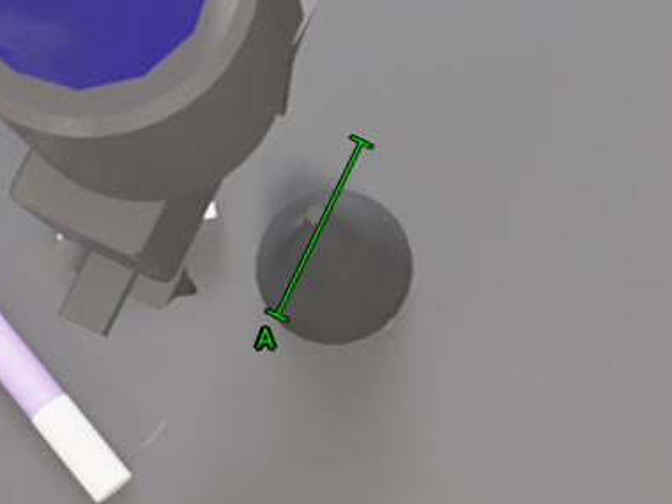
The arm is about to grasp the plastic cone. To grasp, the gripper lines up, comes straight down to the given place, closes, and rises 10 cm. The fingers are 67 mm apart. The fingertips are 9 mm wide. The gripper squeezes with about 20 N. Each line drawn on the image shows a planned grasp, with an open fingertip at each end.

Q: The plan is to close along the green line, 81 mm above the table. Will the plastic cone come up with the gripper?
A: Yes
